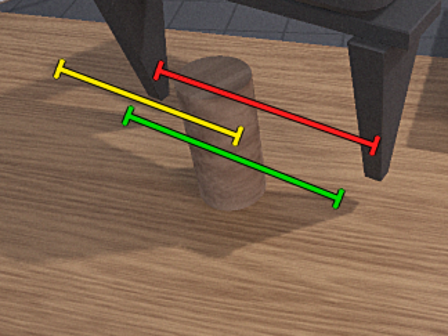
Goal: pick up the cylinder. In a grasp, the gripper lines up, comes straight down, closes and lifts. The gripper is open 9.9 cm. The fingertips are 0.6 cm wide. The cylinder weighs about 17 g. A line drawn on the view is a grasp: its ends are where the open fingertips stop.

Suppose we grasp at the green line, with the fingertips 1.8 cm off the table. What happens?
It's held firmly, and lifts cleanly.
